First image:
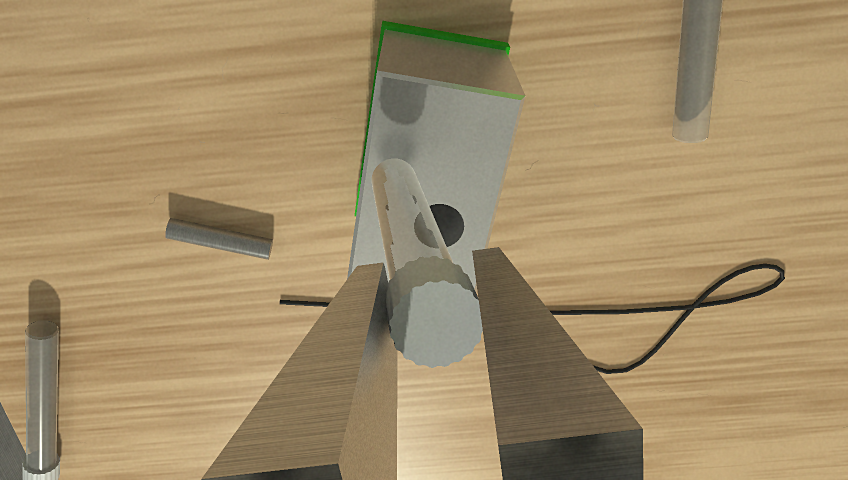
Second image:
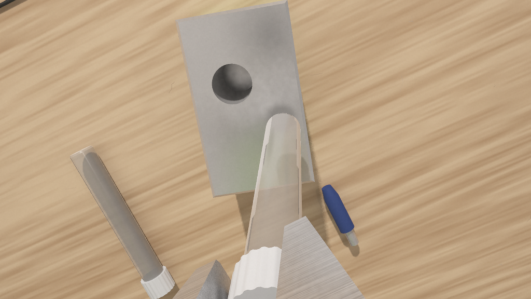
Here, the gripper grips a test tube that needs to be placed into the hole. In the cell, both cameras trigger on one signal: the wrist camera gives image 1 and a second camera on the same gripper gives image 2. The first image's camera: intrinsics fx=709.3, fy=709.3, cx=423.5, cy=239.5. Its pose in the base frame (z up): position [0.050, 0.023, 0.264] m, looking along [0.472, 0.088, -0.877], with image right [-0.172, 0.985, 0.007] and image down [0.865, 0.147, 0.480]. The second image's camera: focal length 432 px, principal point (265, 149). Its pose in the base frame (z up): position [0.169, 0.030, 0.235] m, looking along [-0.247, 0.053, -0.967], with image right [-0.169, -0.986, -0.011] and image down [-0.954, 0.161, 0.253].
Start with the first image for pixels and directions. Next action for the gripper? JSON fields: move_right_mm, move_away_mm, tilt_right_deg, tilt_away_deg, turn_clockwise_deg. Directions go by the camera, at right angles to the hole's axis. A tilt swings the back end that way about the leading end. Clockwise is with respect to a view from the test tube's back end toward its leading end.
{"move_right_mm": 14.0, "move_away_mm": 21.3, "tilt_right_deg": -6, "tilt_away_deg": 9, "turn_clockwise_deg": 0}
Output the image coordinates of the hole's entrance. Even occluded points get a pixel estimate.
(439, 226)
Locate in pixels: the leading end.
(393, 179)
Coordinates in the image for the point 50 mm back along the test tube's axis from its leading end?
(410, 236)
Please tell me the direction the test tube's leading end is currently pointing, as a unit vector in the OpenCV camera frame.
[-0.12, -0.34, 0.93]
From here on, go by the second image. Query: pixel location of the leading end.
(283, 128)
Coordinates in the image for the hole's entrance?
(232, 84)
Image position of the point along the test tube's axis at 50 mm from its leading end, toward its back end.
(278, 196)
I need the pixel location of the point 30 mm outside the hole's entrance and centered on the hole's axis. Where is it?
(224, 93)
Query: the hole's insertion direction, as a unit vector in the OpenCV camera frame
[0.01, -0.25, 0.97]
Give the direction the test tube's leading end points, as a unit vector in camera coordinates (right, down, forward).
[0.07, -0.42, 0.90]
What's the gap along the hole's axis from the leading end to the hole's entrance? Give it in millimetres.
11 mm
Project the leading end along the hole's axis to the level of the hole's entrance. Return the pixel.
(282, 122)
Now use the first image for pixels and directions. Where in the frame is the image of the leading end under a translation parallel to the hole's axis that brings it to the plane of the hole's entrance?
(394, 164)
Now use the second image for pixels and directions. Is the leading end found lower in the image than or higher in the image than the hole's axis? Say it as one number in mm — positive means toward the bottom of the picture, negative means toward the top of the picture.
+15
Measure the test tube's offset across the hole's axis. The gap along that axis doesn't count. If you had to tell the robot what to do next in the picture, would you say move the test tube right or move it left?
I'd say move it left.
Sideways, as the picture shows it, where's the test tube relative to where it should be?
Too far right
